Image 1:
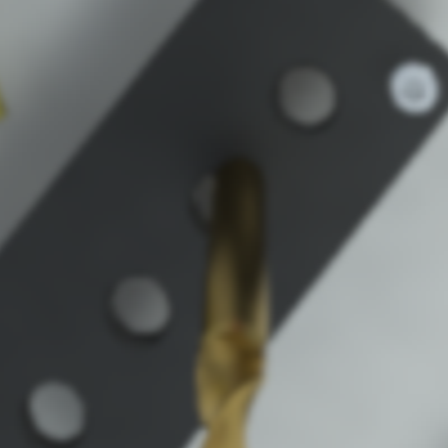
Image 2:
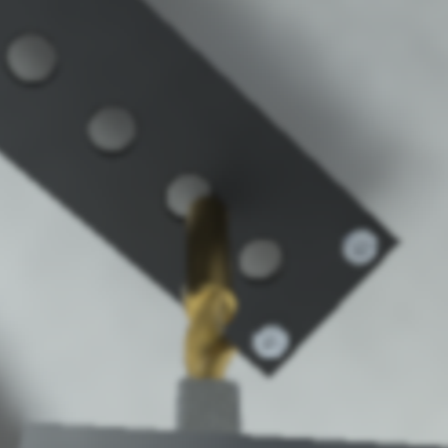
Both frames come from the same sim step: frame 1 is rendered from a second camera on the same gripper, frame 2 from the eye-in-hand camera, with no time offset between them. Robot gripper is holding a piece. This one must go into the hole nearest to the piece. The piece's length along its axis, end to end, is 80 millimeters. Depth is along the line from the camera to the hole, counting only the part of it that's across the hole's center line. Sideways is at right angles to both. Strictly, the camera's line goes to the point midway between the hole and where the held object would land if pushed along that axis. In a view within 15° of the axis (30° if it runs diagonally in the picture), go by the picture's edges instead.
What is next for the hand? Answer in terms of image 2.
Swing the piece's rear end 10° to the right and 3° nearer to the camera, pivoting on its leading end. Move the piece 1.3 mm to the left and 3.6 mm nearer to the camera. Then slide it straight in.
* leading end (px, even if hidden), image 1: (238, 182)
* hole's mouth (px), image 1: (221, 204)
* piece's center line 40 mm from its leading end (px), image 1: (232, 384)
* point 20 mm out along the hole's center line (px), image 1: (192, 271)
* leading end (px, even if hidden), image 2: (207, 212)
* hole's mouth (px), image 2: (189, 198)
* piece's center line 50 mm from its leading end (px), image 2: (210, 359)
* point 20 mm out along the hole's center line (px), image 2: (207, 228)
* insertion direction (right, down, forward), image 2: [-0.12, -0.31, 0.94]
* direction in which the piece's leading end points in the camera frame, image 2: [0.02, -0.43, 0.90]
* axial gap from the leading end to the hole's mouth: 0.7 mm
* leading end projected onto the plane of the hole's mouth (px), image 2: (206, 211)
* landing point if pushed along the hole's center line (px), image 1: (239, 180)
